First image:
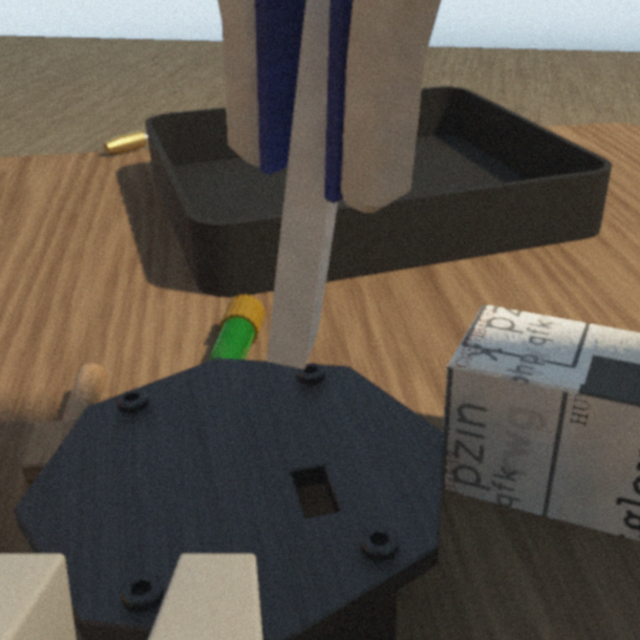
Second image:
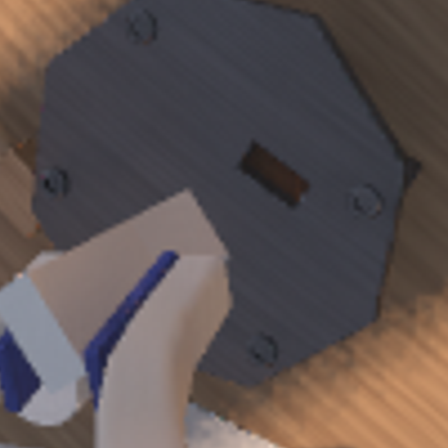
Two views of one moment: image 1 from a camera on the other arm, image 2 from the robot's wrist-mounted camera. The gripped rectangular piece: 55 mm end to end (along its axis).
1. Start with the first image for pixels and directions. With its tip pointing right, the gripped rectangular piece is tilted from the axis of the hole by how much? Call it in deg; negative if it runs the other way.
-9
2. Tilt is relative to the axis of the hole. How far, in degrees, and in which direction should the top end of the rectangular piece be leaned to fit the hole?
9° to the left
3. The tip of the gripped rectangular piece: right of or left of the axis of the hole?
left
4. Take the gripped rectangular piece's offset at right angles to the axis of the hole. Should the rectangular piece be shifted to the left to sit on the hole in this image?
No
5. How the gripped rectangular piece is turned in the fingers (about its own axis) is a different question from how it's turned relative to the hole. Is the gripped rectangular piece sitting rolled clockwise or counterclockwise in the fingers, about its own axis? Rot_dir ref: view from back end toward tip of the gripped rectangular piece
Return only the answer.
counterclockwise
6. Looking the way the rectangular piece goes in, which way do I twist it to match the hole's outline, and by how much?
Counterclockwise, 23°
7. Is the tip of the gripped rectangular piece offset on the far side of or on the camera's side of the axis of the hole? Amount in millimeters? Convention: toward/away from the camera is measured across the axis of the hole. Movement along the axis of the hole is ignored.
0.3 mm to the far side
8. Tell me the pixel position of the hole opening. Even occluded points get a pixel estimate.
(314, 489)
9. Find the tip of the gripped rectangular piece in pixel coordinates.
(293, 344)
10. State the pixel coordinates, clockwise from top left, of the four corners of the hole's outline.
(290, 470), (323, 464), (340, 510), (305, 517)
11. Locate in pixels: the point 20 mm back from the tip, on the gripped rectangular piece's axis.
(309, 223)
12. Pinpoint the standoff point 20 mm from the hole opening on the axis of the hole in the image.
(310, 395)
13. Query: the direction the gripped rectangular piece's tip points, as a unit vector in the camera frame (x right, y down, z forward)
[-0.15, 0.83, 0.54]
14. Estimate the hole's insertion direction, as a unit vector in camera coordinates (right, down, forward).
[0.01, 0.84, 0.55]
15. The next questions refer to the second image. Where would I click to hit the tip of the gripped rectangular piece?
(194, 232)
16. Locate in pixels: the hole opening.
(272, 176)
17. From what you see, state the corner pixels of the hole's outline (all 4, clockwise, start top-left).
(253, 141), (309, 184), (292, 210), (237, 167)
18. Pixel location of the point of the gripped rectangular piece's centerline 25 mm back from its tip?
(136, 270)
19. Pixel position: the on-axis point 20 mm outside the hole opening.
(228, 208)
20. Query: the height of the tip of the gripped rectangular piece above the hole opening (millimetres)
29.5
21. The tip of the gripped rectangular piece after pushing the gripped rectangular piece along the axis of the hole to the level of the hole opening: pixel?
(264, 182)
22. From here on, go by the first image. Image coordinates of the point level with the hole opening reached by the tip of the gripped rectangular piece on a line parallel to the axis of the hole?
(302, 489)
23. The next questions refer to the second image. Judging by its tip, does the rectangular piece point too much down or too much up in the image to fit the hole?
down
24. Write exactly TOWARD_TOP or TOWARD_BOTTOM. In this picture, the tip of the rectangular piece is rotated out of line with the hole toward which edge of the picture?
TOWARD_BOTTOM
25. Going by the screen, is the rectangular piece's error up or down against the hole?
The error is down on the screen.
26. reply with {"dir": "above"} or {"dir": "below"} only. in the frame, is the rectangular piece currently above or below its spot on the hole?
{"dir": "below"}
